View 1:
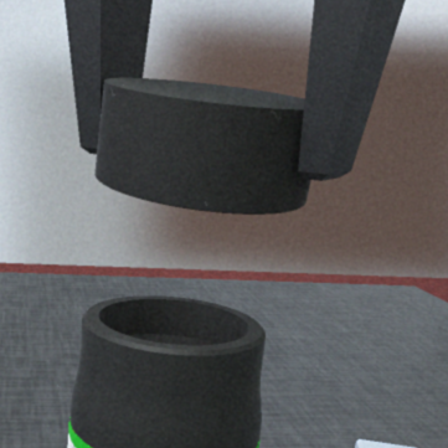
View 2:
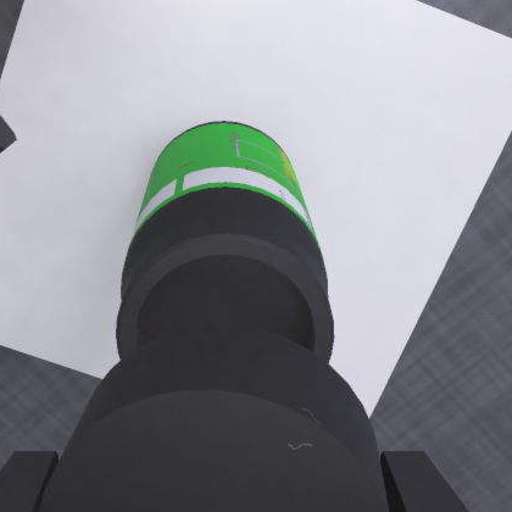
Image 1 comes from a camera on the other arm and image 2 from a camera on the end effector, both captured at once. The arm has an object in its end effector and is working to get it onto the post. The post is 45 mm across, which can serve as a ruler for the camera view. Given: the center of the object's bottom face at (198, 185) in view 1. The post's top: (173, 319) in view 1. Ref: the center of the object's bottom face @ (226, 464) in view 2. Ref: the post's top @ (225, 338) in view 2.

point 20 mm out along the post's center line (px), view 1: (180, 240)
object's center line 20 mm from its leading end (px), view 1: (211, 101)
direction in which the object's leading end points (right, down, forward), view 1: [-0.10, 0.93, 0.35]
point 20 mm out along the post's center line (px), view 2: (225, 390)
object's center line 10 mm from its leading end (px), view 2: (220, 501)
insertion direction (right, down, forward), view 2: [0.00, -0.28, 0.96]
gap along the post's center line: 32.6 mm
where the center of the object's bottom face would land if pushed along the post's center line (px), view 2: (224, 366)
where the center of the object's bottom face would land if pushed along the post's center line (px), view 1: (186, 314)
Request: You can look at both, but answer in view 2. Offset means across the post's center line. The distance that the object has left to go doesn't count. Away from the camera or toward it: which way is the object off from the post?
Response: away
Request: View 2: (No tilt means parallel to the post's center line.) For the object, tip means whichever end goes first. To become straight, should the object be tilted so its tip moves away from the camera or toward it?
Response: It should be tilted so its tip moves toward the camera.
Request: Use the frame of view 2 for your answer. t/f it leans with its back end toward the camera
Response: true
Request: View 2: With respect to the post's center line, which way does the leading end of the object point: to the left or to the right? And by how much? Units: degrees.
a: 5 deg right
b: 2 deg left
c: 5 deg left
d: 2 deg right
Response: a
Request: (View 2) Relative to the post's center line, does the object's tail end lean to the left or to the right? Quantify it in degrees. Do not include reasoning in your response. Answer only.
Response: left, 5 deg
